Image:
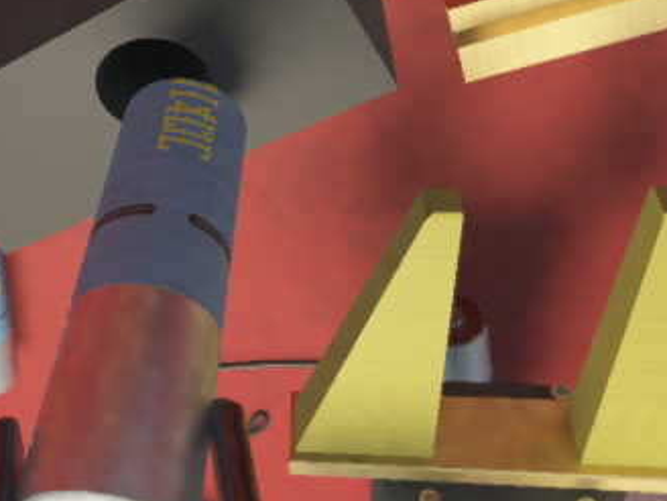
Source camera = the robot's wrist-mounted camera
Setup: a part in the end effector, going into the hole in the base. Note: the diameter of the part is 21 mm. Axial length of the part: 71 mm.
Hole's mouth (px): [154, 87]
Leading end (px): [185, 126]
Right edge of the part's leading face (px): [246, 137]
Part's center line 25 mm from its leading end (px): [163, 235]
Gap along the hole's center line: 10.8 mm
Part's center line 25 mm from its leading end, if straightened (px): [173, 236]
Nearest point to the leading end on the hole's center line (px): [148, 126]
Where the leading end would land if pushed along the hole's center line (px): [189, 87]

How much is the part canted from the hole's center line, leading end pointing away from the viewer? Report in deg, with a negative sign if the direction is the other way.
-1

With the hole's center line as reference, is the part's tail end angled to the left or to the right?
Left

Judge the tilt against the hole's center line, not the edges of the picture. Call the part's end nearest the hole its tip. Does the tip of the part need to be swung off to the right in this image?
No.

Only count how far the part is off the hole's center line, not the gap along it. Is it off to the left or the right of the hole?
right

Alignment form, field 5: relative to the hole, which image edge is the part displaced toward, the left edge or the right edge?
Right edge
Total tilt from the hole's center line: 4 degrees
